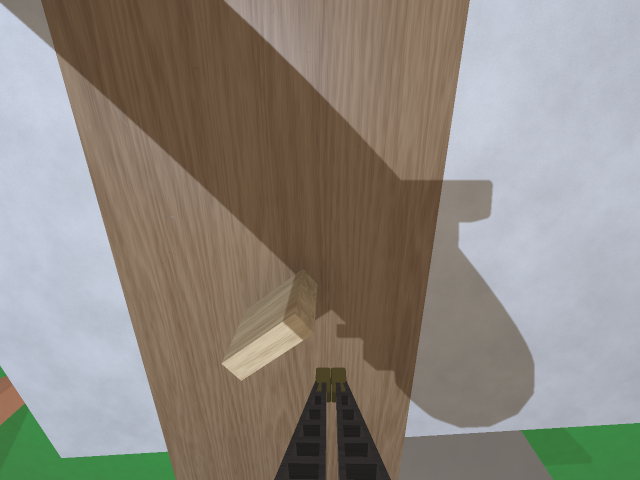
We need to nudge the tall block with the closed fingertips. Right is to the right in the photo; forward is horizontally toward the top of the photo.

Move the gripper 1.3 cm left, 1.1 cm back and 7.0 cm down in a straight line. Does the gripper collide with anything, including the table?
Yes.
